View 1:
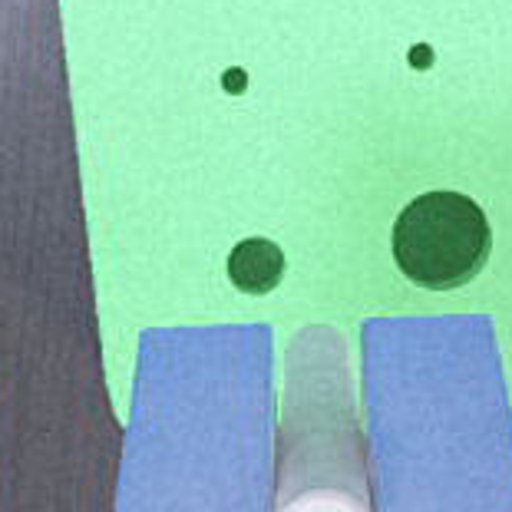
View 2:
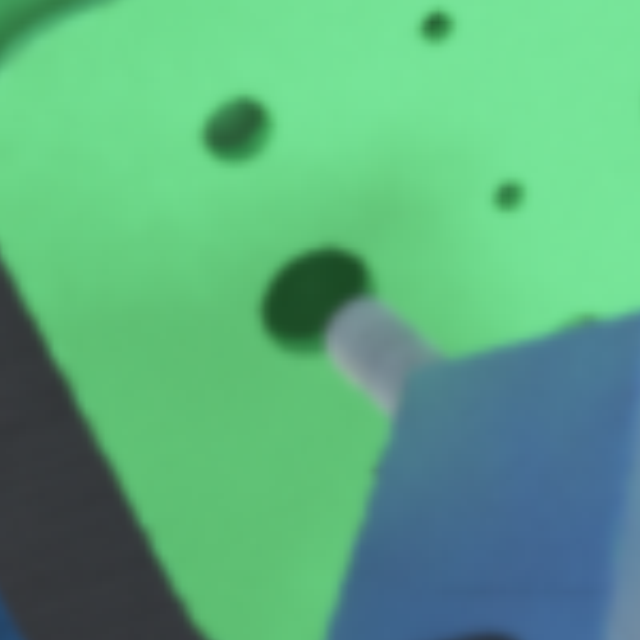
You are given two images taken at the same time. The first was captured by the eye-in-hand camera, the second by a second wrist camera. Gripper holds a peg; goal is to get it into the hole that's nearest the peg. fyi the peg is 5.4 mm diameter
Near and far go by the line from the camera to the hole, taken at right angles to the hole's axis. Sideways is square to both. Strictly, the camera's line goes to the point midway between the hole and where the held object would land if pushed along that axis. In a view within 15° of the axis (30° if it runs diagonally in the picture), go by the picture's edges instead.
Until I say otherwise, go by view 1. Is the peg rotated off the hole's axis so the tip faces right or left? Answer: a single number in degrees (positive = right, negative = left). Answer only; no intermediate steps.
3
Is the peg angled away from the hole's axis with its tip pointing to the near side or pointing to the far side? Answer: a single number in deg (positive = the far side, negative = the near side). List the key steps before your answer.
If it were straight, the peg would be seen about 18° from end-on
It's seen about 10° from end-on
Its rear end leans 18 - 10 = 8° to the near side, so its tip points to the far side
Final answer: 8
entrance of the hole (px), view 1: [256, 265]
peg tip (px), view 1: [317, 356]
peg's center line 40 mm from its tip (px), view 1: [321, 473]
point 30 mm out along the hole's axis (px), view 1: [281, 363]
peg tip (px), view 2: [360, 333]
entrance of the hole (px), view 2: [238, 130]
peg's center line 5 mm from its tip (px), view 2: [386, 356]
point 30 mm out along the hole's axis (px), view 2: [332, 297]
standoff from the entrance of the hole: 31.4 mm
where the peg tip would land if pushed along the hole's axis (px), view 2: [258, 154]
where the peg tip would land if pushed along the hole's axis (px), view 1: [285, 255]
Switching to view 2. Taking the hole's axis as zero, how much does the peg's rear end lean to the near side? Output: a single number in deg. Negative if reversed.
4
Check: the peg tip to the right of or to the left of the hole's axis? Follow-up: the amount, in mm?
right, 0.4 mm
